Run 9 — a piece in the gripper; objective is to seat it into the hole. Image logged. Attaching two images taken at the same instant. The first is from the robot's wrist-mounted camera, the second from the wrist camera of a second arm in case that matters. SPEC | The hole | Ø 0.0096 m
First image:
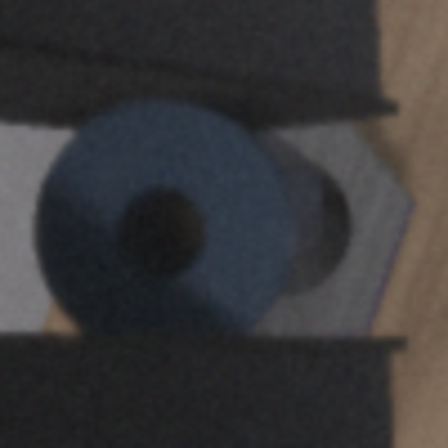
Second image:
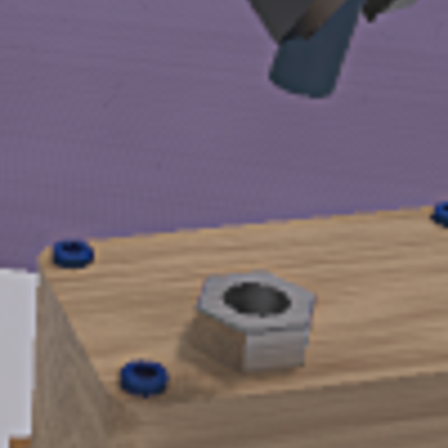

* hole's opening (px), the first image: [278, 225]
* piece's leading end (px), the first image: [243, 208]
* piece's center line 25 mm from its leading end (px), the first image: [162, 232]
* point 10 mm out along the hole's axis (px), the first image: [274, 214]
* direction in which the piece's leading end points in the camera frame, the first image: [0.13, -0.14, 0.98]
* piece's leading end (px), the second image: [300, 83]
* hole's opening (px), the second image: [256, 299]
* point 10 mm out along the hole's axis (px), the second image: [265, 237]
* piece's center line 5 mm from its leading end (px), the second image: [312, 47]
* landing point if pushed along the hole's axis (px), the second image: [268, 300]
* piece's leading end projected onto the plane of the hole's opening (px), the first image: [263, 245]

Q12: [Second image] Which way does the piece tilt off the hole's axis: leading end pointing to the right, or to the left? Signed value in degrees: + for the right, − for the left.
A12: -9

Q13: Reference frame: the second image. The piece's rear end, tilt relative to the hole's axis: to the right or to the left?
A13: right

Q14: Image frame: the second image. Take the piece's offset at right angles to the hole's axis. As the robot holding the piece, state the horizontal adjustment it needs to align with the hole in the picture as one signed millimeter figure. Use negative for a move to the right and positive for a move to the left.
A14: +1.6 mm

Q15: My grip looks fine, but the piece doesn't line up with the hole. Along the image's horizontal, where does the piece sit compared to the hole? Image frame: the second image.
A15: To the right of it.
